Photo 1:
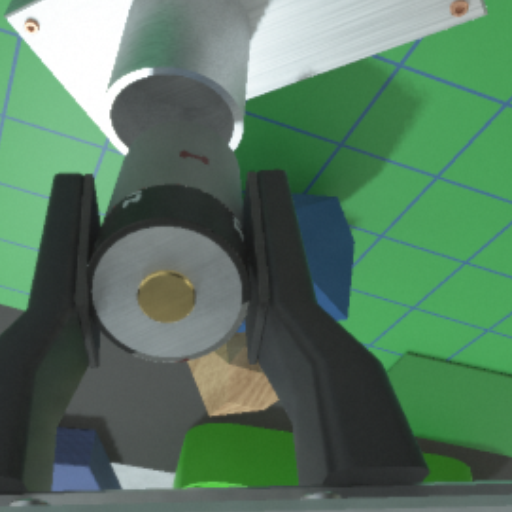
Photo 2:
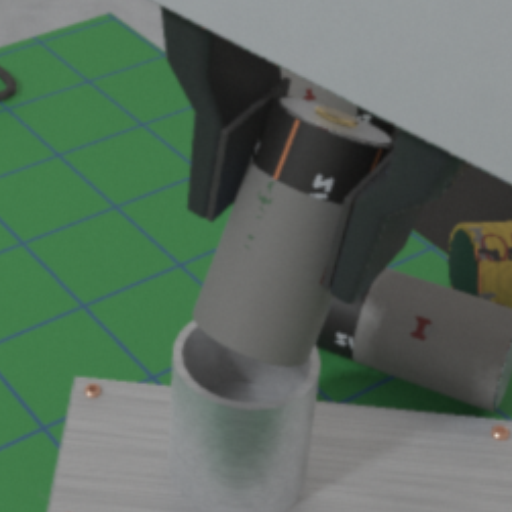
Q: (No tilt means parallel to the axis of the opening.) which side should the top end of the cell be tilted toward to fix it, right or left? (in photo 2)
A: left
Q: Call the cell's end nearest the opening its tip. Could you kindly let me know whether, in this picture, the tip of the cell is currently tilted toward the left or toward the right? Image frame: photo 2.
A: The tip is tilted toward the left.
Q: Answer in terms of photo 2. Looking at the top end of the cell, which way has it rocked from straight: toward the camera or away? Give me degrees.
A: Away from the camera, 21°
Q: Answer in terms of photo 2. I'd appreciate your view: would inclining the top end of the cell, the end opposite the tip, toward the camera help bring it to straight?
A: Yes
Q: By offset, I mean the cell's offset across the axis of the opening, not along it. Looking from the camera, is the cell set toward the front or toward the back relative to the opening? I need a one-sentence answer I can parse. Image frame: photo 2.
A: It is set toward the front.
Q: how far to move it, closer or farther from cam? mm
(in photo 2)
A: farther, 6 mm
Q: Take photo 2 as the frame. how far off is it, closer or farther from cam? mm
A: closer, 6 mm
